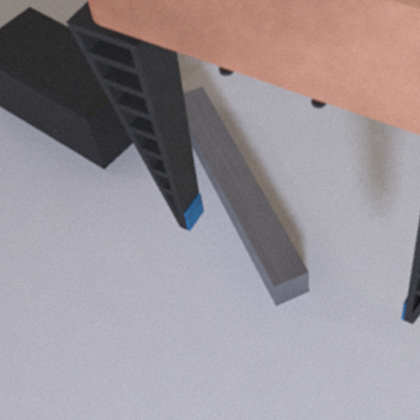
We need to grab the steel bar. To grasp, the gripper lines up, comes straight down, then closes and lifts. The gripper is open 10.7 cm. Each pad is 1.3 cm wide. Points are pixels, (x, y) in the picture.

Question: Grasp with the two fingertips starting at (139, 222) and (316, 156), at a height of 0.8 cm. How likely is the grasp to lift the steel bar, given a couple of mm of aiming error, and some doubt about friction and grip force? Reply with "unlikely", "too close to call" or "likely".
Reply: likely
